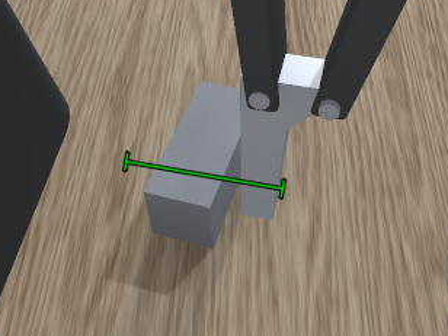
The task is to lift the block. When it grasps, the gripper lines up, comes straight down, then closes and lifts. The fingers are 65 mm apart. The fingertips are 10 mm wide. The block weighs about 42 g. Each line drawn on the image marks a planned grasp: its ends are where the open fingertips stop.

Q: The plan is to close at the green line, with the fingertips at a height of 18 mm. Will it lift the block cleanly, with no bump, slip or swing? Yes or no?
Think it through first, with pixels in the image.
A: Open fingertips: [126, 161] and [282, 188]
Way in: clear.
The fingers overlap it by 9 mm from their tips.
Width at the pads: 25 mm
Once gripped, the pads press on it head-on.
Weight: about 42 g
Center of mass: [206, 161], 11 mm horizontally from the middle of where it's gripped
The pads can hold that.
Answer: Yes
